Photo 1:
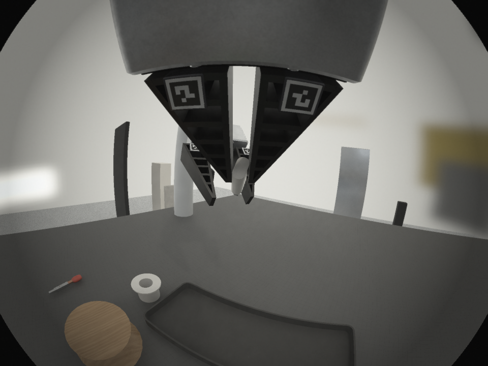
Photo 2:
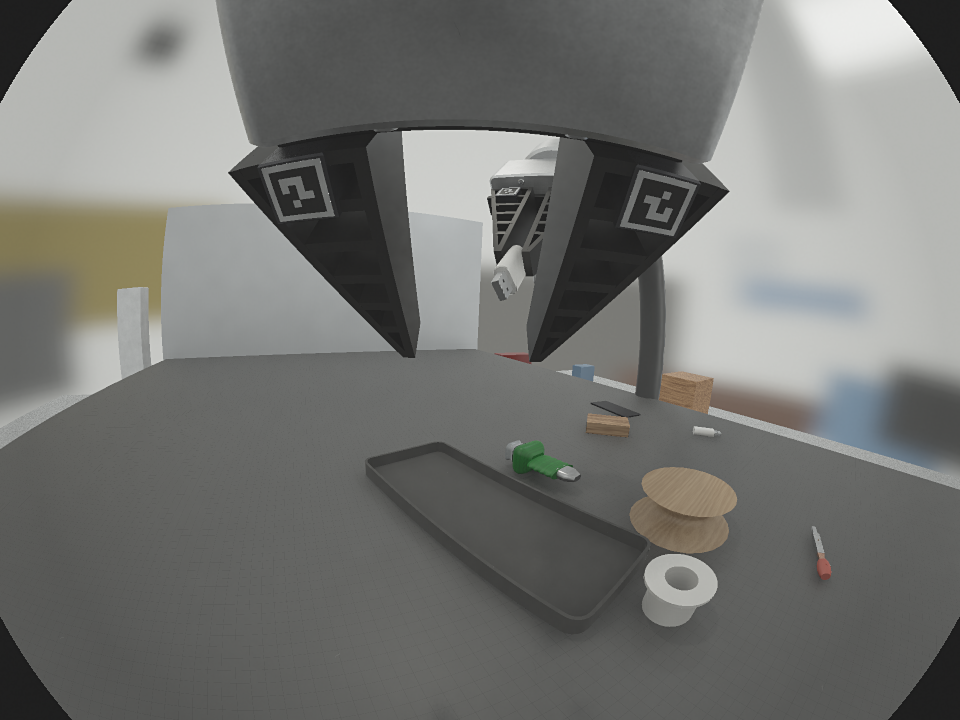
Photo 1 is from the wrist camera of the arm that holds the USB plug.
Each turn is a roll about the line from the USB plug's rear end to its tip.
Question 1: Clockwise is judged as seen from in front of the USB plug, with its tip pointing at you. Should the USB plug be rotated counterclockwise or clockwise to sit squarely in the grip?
Clockwise

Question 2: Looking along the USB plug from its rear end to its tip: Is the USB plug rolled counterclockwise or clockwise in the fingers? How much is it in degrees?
Clockwise, 18°

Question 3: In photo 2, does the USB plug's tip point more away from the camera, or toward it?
Toward
